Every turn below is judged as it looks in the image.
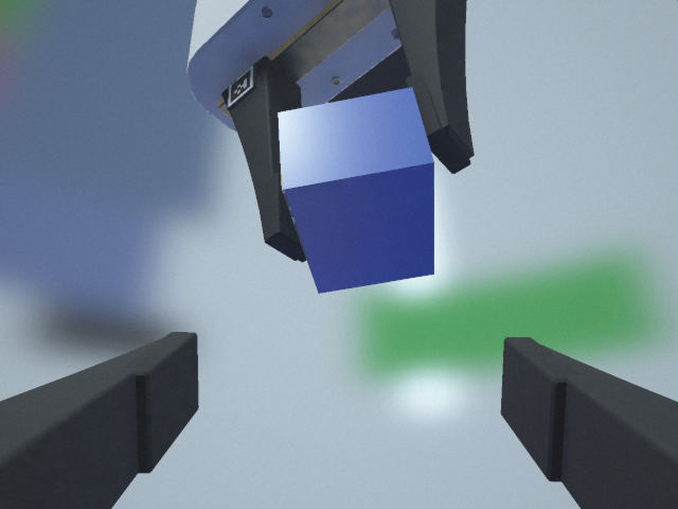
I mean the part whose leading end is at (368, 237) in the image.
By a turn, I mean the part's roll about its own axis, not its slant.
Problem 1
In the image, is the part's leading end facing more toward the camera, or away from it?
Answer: toward
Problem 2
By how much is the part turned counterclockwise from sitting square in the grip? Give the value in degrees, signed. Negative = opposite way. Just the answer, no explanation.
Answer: -31
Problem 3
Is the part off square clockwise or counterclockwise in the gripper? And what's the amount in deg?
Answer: 31° clockwise
